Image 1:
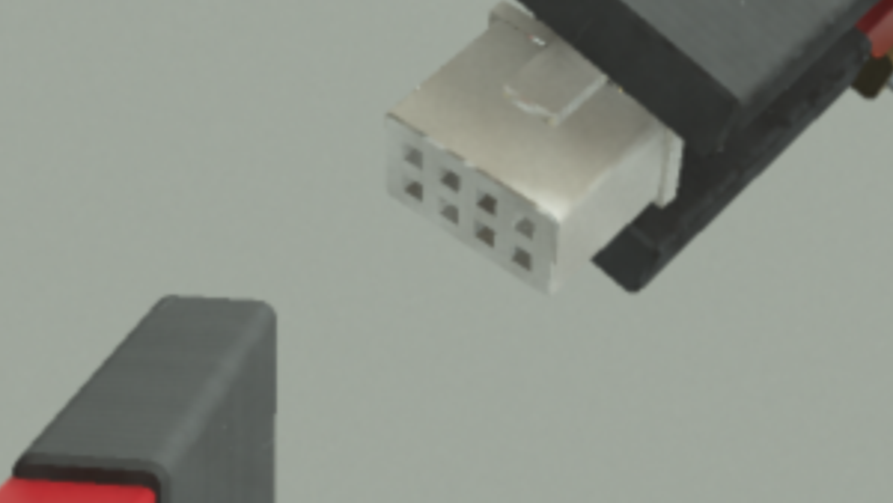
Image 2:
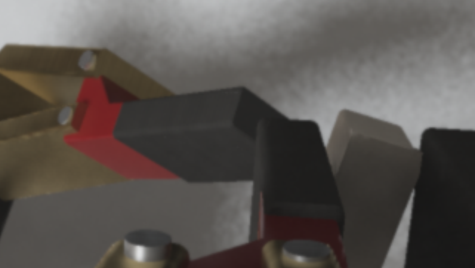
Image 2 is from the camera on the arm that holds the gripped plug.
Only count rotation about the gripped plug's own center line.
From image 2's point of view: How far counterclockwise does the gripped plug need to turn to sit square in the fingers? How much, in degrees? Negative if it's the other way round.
14
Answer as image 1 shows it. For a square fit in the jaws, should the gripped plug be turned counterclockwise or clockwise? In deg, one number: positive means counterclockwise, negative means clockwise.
-14
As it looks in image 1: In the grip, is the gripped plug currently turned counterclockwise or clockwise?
Counterclockwise
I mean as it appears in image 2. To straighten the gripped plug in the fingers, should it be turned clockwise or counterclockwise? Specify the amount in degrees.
14 deg counterclockwise
